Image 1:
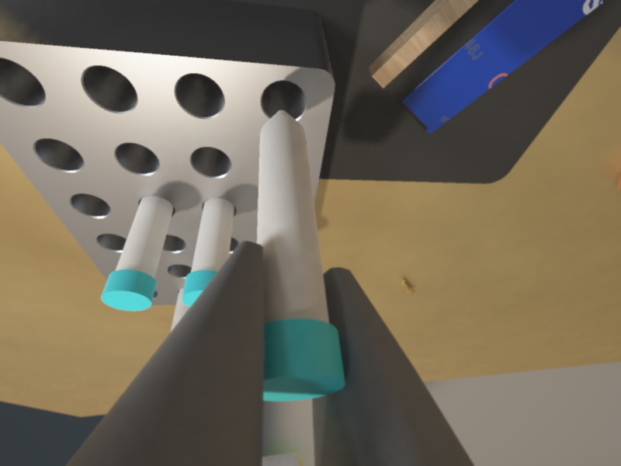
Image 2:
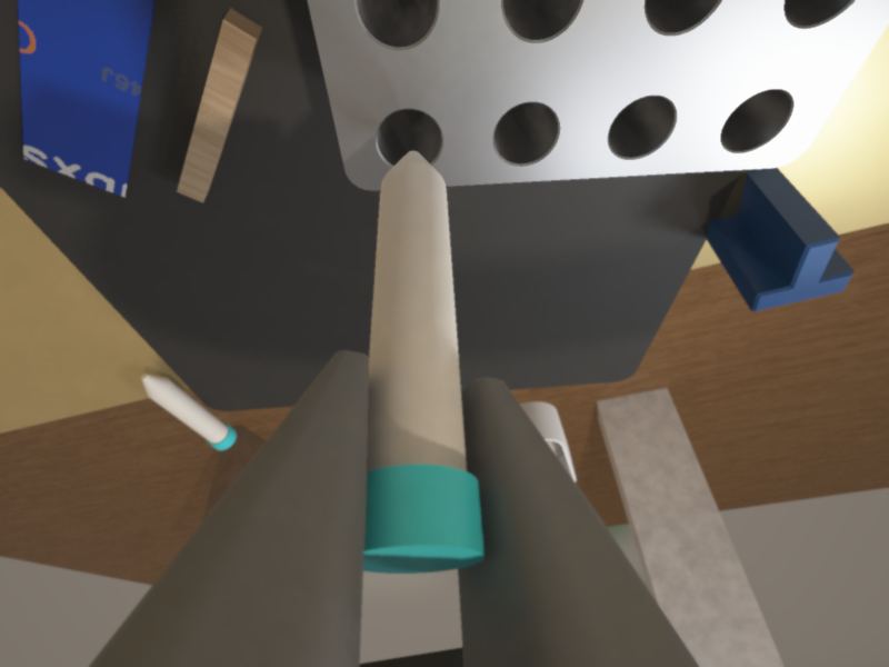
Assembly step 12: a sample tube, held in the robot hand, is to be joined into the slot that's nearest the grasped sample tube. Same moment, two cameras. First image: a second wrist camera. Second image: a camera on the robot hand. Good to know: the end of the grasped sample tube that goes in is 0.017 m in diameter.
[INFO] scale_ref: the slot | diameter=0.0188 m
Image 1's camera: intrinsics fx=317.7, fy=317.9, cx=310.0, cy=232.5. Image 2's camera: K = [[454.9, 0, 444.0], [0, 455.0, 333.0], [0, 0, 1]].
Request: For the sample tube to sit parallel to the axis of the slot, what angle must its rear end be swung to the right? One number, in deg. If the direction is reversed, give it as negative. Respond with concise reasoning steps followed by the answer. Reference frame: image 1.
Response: Tip at (281, 115)
50 mm back along its center line: (286, 203)
If it were straight, that would be at (282, 205)
The difference has a component of 3.4 px to the right
At about 3.25 px/mm, that's 3.4 / 3.25 = 1.0 mm
Its rear end leans asin(1.0 / 50) = 1° that way, so its tip points to the left
So: -1
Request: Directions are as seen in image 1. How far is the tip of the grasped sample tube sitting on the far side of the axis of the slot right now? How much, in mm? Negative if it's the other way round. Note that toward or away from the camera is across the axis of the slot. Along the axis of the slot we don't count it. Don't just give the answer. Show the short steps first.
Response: Image 1: tip at (281, 115), slot at (284, 103)
Image 2: tip at (413, 157), slot at (409, 142)
Let g be the gap along the axis, d the offset away from image 1's camera, and s the offset to the right in image 1
s ≈ -1.0 mm
In image 1 it looks 4.4 mm out along the axis: 0.5 g + 0.87 d + 0.01 s = 4.4
In image 2 it looks 4.0 mm out along the axis: 0.49 g - 0.87 d + 0.1 s = 4.0
Solving: g = 8.6 mm, d = 0.1 mm
So: 0.1
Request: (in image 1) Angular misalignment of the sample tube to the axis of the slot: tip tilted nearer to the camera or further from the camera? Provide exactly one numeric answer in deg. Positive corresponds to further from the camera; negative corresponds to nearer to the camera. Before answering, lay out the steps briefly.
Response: If it were straight, the sample tube would be seen about 32° from end-on
It's seen about 31° from end-on
Its rear end leans 32 - 31 = 1° nearer to the camera, so its tip points further from the camera
So: 1
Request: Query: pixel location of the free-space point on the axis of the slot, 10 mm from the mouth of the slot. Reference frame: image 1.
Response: (284, 116)
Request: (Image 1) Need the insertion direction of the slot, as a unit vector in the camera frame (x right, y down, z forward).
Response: [-0.06, -0.79, 0.61]
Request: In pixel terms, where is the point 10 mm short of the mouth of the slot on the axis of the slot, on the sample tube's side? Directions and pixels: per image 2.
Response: (410, 161)
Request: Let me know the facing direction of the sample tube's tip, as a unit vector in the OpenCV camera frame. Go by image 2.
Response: [-0.04, -0.80, 0.60]
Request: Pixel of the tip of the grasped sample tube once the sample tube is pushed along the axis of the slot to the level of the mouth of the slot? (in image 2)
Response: (412, 141)
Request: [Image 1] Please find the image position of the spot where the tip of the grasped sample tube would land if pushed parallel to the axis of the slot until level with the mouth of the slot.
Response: (281, 103)
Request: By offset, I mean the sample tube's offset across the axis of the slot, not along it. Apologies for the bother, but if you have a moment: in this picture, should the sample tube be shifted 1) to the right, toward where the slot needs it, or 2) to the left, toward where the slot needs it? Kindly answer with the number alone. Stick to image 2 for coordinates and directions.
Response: 2
